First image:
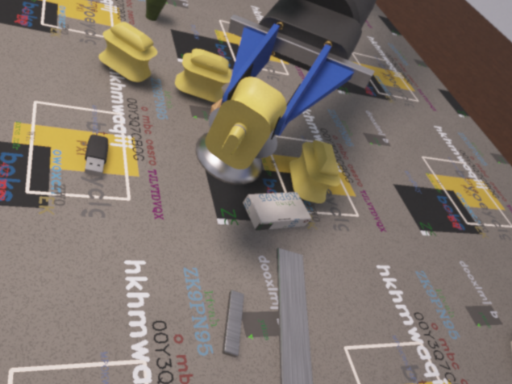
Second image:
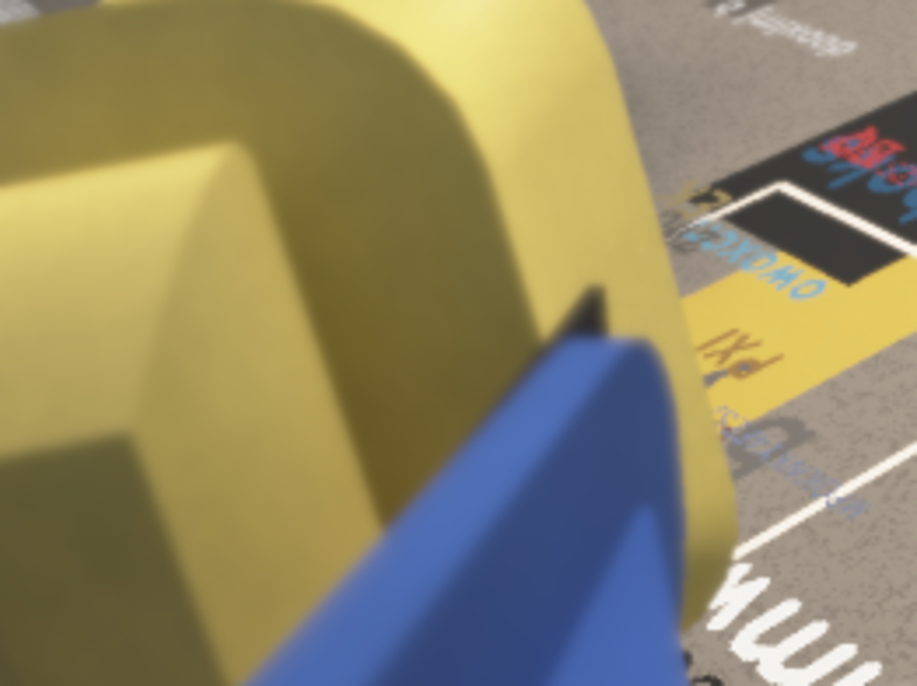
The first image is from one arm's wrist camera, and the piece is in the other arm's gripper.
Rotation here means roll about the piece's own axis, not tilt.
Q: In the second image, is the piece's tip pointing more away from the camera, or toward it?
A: Away

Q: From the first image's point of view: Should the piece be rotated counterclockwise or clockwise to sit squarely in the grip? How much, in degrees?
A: Counterclockwise, 11 degrees
